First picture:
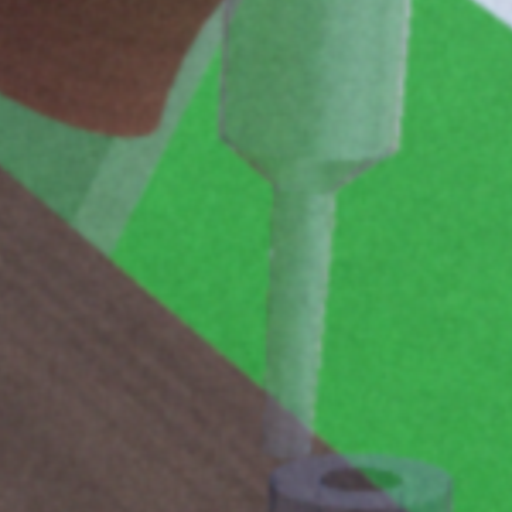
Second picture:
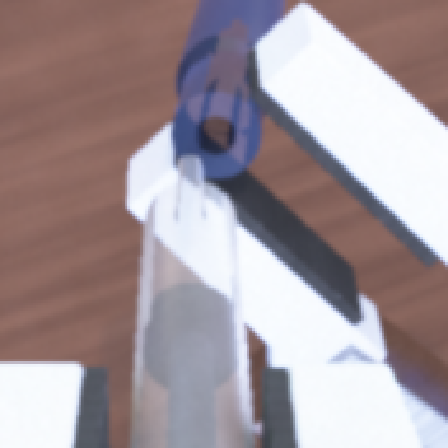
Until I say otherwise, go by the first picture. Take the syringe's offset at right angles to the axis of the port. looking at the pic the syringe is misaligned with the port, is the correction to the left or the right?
to the right

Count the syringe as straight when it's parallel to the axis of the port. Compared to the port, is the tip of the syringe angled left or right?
Left.

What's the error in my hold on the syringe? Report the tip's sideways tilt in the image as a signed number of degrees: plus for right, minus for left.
-3°

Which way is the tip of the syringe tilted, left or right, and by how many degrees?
Left, 3 degrees

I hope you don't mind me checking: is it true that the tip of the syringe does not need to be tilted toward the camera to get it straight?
No

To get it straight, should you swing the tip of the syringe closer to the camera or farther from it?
closer
